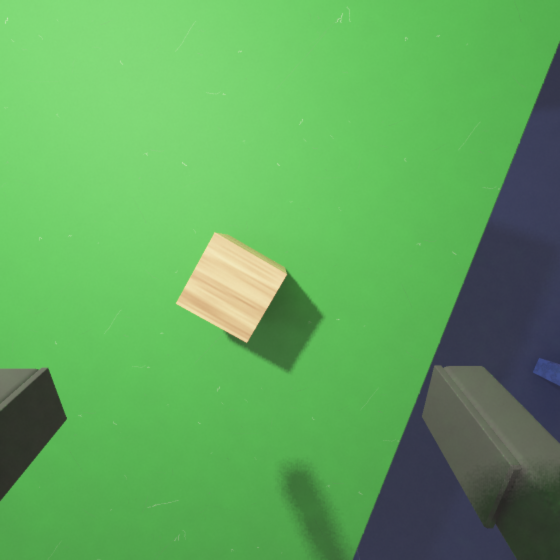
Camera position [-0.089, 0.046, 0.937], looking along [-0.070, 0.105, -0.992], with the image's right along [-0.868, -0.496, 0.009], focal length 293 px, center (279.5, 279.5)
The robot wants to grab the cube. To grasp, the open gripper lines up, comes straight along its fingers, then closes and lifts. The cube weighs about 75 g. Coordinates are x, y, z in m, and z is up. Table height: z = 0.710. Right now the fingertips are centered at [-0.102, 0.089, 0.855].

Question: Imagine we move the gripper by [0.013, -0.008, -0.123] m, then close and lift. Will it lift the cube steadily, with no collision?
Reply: Yes

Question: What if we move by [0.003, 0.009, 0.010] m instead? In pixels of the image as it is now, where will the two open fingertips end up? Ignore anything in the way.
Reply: [7, 435] and [419, 432]

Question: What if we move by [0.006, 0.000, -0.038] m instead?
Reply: [112, 341] and [370, 340]
